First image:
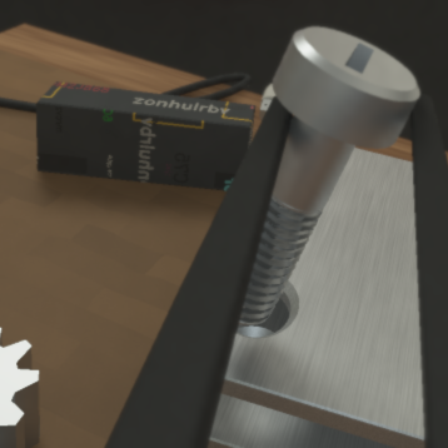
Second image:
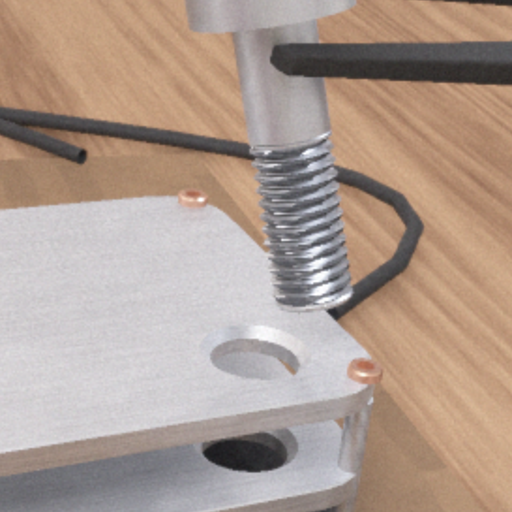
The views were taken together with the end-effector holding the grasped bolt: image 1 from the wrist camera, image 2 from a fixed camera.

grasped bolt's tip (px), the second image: (313, 299)
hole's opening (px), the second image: (256, 351)
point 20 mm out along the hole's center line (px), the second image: (267, 258)
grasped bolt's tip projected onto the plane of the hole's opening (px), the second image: (307, 348)
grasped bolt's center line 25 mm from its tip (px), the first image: (283, 214)
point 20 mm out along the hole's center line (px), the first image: (266, 241)
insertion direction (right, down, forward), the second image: [-0.11, 0.87, 0.49]
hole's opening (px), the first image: (258, 301)
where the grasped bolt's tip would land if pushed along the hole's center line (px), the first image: (237, 333)
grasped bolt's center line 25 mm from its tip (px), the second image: (295, 173)
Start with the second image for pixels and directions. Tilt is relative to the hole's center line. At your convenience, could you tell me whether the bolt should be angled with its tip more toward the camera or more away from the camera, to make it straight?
Away
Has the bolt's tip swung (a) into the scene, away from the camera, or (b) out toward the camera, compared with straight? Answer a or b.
b
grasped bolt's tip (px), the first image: (241, 300)
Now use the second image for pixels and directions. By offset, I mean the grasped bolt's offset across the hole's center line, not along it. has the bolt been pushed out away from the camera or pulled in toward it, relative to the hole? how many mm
pushed out away from the camera, 4 mm
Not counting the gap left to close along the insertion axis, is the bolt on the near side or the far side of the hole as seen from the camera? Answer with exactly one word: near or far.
far
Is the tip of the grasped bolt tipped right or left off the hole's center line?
right
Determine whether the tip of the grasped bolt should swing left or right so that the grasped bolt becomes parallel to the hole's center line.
left
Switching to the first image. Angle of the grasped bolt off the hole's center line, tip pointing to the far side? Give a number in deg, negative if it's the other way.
-5.6
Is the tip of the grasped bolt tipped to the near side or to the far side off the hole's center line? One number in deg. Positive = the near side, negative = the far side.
+5.6
